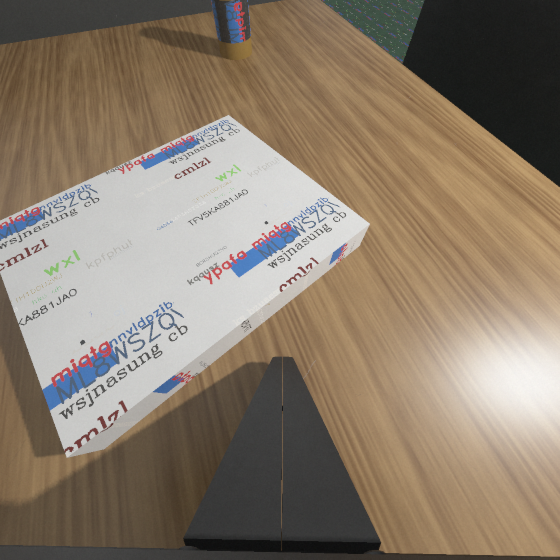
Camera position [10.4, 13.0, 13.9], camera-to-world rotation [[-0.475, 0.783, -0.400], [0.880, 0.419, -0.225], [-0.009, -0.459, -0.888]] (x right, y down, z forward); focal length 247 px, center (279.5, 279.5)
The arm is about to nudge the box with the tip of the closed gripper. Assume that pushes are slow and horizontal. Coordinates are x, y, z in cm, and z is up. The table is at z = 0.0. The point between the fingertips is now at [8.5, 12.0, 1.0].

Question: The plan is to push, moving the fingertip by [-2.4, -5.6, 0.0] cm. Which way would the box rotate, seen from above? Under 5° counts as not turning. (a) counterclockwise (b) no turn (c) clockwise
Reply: b
